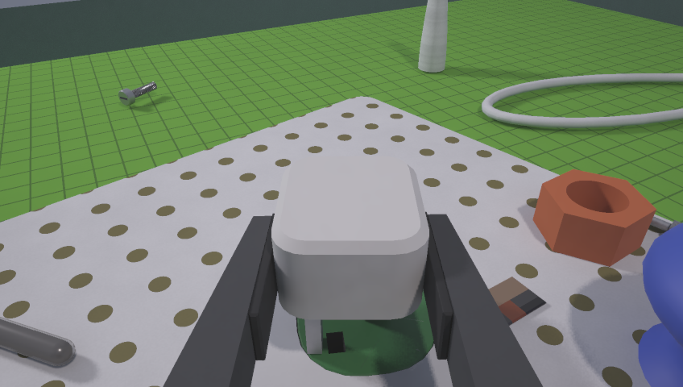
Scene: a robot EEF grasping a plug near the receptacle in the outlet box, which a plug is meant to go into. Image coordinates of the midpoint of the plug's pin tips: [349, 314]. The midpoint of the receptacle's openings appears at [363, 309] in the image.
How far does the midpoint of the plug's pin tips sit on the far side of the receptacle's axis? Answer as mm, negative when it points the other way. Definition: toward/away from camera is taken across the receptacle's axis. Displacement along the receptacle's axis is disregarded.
-2.4
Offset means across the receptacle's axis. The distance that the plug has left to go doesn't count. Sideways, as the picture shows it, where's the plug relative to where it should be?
Too far left
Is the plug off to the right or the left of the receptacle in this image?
The left
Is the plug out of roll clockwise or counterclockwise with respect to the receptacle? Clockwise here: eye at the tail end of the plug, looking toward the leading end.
clockwise
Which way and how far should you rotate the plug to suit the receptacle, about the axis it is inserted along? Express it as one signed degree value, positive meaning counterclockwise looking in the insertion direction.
+8°
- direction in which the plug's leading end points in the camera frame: [0.01, 0.83, 0.56]
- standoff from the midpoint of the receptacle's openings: 0.1 mm
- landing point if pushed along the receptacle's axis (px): [349, 314]
